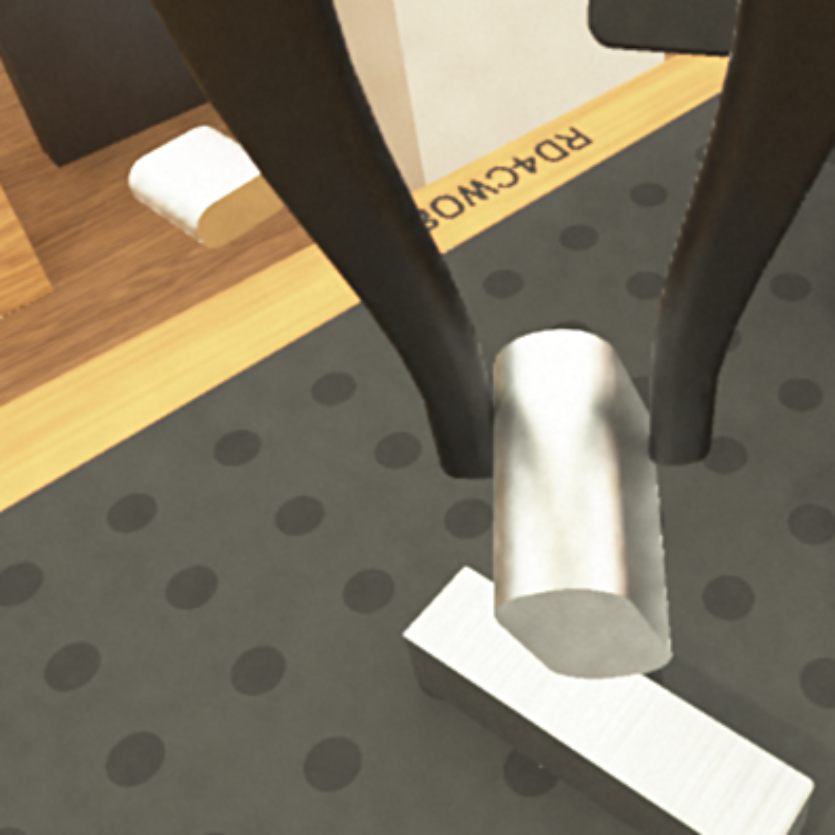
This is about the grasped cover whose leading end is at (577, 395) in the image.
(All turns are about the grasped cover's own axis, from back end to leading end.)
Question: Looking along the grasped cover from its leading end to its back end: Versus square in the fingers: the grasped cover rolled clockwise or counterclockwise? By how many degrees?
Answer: Clockwise, 15.1°
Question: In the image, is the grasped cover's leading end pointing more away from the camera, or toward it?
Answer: Away
